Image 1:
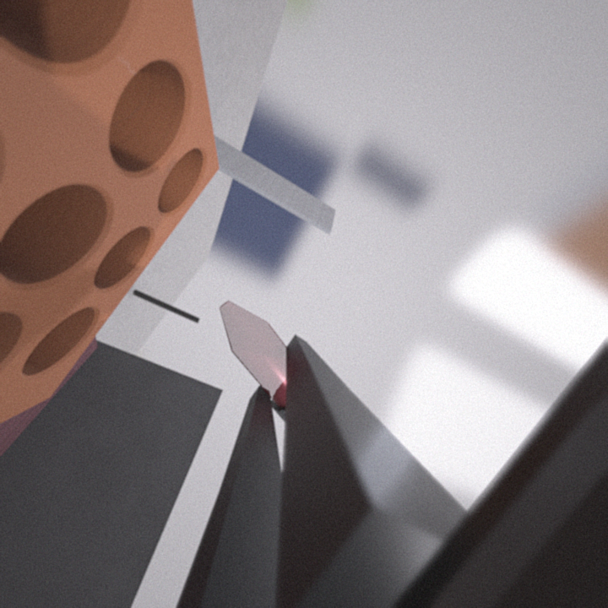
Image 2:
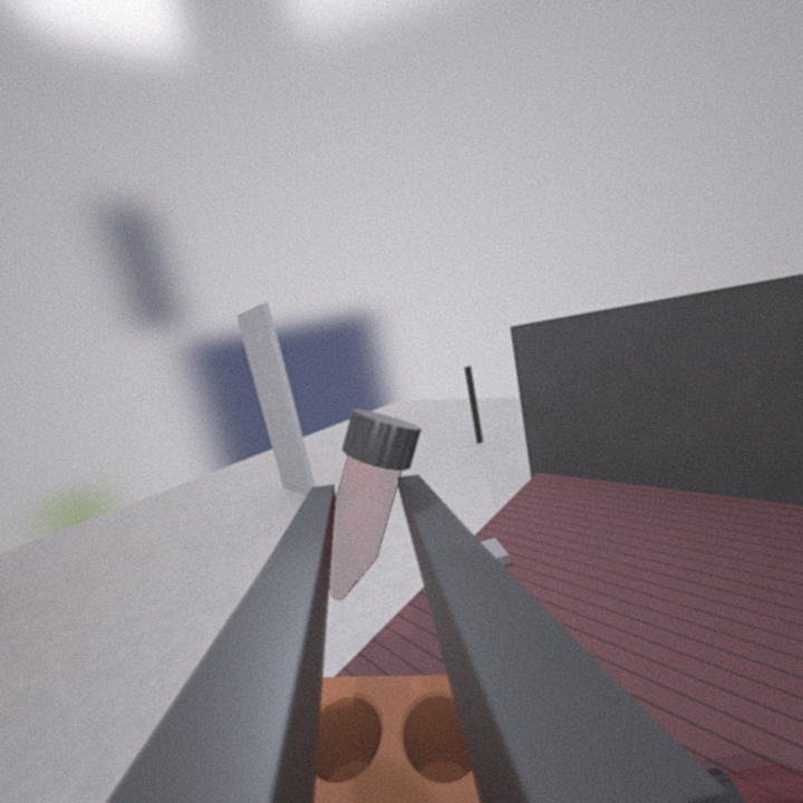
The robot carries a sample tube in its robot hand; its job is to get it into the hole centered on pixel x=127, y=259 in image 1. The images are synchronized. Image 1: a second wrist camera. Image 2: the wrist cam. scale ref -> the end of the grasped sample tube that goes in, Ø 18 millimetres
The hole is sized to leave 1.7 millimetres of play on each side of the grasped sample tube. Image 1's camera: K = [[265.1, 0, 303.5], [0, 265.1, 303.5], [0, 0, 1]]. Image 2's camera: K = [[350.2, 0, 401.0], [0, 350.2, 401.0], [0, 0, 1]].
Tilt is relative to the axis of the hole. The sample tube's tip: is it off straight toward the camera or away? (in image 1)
Toward, by 10°.
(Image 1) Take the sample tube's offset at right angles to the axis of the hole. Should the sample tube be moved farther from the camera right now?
No
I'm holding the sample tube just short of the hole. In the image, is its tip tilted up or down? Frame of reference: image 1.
Up
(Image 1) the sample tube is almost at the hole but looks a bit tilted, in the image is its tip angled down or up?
its tip is angled up.
